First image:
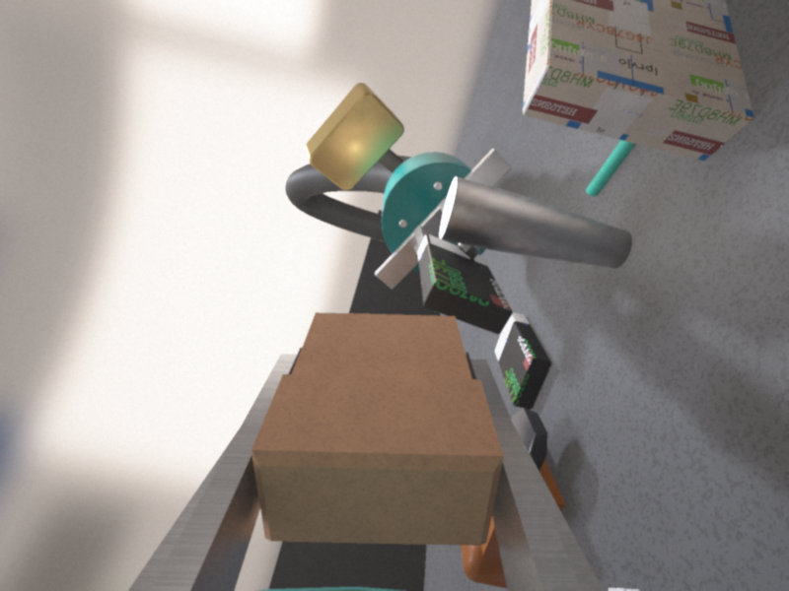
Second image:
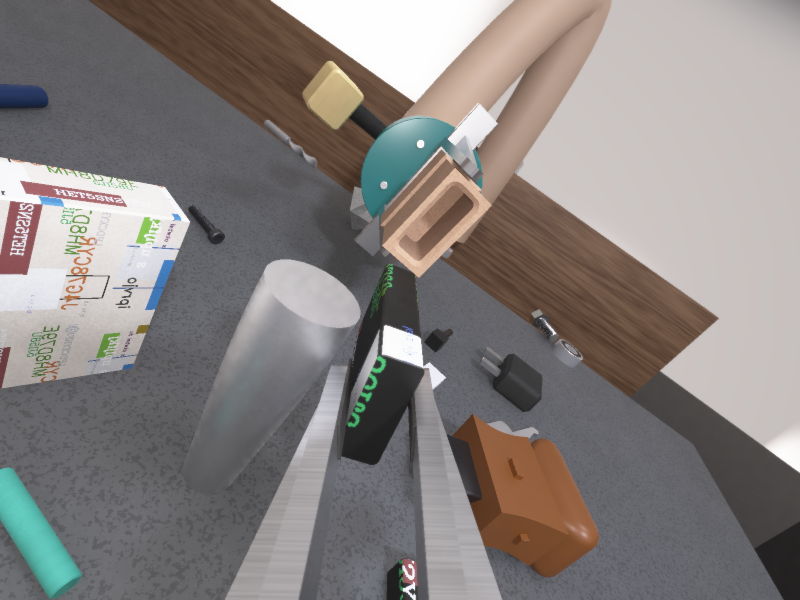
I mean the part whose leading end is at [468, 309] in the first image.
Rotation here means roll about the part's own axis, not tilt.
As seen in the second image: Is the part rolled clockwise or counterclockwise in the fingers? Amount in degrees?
19.7 degrees clockwise

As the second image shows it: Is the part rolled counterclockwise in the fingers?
No

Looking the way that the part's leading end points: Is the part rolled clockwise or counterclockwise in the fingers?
Clockwise

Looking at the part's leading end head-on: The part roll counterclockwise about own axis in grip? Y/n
Yes

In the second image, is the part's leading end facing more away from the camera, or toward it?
Away
